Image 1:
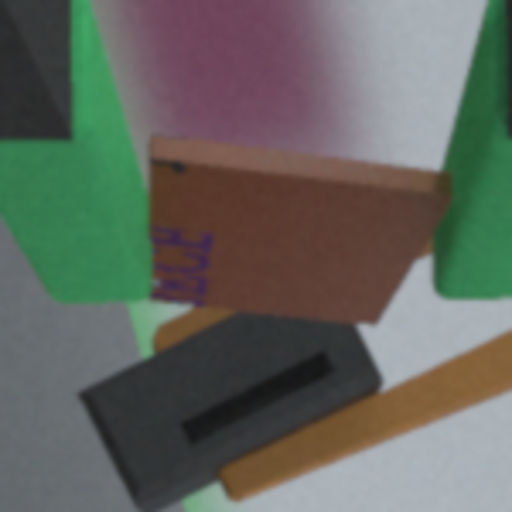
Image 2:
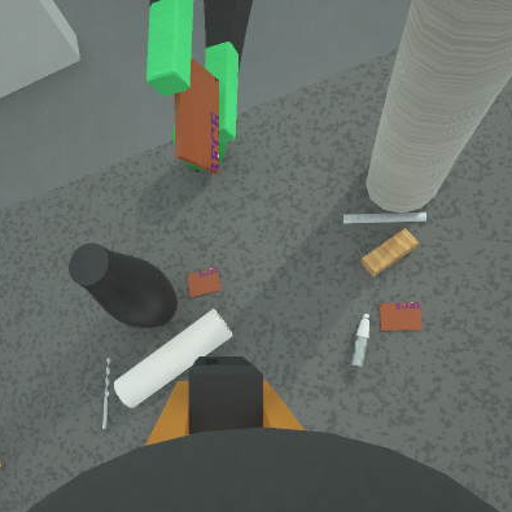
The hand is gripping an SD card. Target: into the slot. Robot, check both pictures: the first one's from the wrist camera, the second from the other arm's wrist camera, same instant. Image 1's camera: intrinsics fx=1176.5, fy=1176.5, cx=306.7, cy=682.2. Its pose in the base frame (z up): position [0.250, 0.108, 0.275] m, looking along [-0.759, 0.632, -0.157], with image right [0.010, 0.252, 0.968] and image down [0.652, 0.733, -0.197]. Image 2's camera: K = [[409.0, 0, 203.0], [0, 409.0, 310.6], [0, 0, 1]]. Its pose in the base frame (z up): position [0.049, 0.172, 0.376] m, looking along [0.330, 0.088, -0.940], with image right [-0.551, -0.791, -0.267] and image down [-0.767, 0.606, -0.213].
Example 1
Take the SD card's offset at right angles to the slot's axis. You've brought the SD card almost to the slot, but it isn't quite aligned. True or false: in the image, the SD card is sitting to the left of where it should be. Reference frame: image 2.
True
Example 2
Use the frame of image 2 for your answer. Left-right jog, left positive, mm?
-4 mm
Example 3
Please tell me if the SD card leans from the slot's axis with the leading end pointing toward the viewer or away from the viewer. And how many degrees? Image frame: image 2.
7 degrees away
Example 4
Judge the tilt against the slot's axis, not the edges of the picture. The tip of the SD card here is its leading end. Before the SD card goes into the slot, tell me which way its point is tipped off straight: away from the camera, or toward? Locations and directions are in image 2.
Away
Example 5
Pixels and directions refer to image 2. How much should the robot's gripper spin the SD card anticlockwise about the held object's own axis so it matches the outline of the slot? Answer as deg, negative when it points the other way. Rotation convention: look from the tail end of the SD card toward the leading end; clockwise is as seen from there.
31
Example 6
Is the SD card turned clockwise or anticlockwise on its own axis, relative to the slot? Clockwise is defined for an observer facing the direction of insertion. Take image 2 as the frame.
clockwise
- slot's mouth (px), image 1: (257, 397)
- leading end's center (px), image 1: (264, 304)
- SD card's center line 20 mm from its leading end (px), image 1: (286, 227)
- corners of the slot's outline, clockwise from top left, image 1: (179, 423), (324, 349), (335, 371), (190, 445)
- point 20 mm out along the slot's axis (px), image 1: (254, 368)
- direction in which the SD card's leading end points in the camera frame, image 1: [-0.13, 0.02, 0.99]
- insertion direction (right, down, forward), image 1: [-0.02, -0.03, 1.00]
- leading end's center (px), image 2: (198, 166)
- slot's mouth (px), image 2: (211, 360)
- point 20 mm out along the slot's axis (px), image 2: (211, 299)
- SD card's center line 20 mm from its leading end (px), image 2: (198, 103)
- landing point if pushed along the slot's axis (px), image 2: (198, 360)
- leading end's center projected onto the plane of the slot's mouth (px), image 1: (271, 420)
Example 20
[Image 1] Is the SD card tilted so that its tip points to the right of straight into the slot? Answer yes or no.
no
